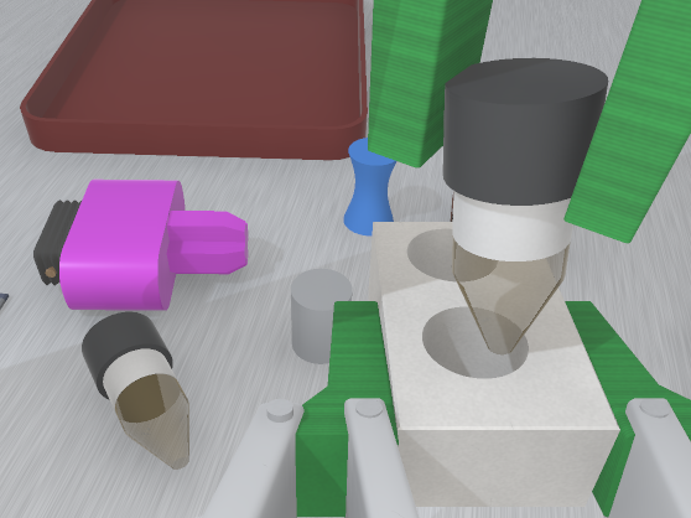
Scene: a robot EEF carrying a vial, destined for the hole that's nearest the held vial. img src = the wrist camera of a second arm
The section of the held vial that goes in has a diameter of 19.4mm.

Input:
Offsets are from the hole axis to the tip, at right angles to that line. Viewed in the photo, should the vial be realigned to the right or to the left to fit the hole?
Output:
Left
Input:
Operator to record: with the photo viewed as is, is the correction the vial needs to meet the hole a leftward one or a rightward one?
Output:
Leftward
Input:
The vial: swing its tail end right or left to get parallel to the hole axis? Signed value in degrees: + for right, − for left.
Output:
+7
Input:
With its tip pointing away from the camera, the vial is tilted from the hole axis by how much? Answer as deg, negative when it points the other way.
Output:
-4
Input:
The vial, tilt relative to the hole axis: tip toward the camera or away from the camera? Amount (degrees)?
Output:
Toward, 4°
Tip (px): [500, 346]
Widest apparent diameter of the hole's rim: 108 px
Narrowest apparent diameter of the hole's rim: 70 px
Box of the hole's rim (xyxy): [422, 306, 528, 378]
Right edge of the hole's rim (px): [528, 352]
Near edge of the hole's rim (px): [465, 376]
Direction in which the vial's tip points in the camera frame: [0.09, 0.82, 0.57]
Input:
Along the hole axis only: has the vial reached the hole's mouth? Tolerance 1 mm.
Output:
Yes
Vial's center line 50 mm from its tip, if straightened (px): [563, 93]
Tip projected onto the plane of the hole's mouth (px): [500, 348]
